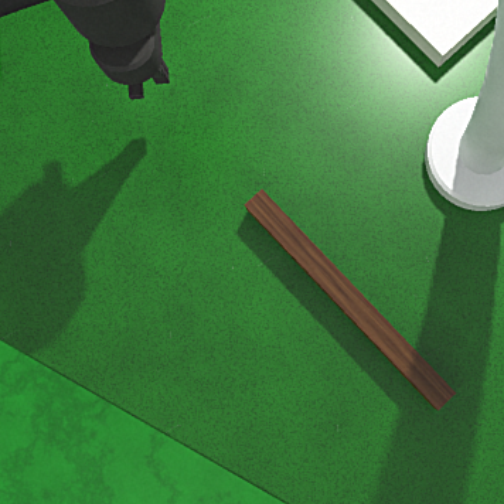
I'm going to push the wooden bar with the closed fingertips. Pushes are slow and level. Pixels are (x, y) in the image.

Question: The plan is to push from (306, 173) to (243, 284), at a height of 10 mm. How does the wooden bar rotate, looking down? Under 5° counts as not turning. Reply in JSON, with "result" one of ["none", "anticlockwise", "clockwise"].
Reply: {"result": "anticlockwise"}
